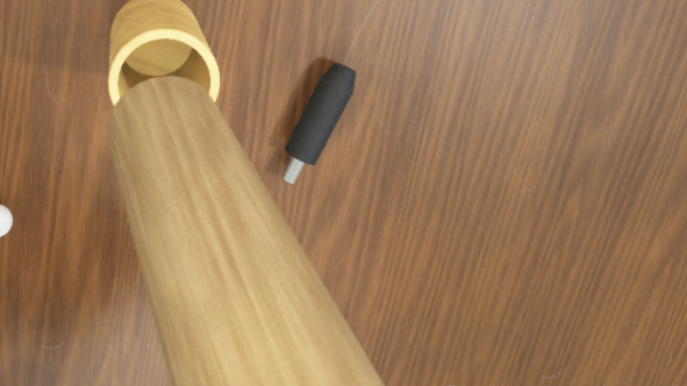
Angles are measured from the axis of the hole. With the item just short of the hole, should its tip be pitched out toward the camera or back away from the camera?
Back away from the camera

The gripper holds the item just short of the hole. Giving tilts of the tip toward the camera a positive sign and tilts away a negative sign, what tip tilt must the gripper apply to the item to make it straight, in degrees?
-9°

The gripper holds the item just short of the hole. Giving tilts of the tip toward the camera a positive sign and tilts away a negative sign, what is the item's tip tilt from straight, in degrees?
+9°

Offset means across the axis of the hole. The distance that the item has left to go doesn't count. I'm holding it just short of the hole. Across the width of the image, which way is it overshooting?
To the left.

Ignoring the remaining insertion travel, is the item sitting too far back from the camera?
No.

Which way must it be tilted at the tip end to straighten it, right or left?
right

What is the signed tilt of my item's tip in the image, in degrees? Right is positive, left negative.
-7°

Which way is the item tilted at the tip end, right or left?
Left
